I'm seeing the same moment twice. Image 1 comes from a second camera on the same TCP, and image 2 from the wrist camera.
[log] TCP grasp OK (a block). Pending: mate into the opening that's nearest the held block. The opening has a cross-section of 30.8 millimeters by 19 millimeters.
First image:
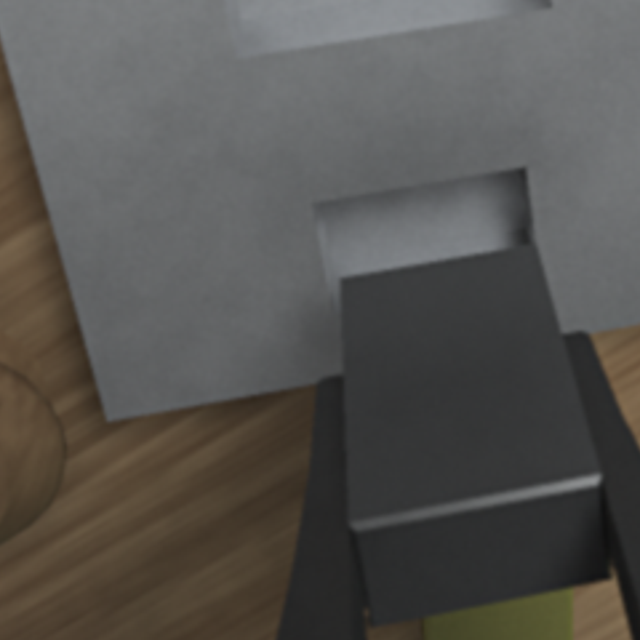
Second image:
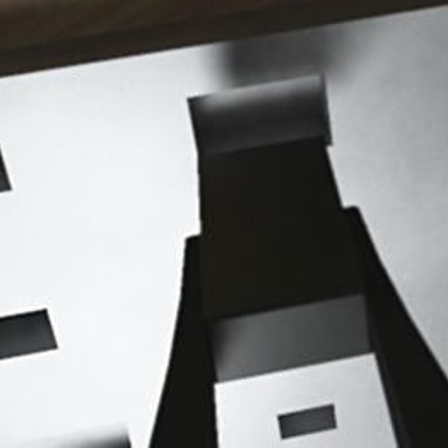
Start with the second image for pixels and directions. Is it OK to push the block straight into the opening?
Yes. It's lined up and straight, so slide it straight in.
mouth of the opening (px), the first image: x=428, y=241
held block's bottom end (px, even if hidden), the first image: x=445, y=302
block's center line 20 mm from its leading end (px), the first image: x=460, y=402
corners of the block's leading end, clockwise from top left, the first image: x=345, y=278, x=531, y=245, x=541, y=326, x=360, y=359
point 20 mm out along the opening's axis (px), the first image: x=441, y=326
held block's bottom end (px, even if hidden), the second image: x=264, y=172
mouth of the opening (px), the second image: x=261, y=122
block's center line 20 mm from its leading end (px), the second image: x=274, y=238
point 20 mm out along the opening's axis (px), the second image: x=270, y=175
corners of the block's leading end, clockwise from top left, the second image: x=199, y=156, x=320, y=135, x=326, y=187, x=209, y=208
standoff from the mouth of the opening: 16.8 mm
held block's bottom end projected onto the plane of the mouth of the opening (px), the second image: x=257, y=127
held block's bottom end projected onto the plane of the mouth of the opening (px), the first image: x=434, y=232
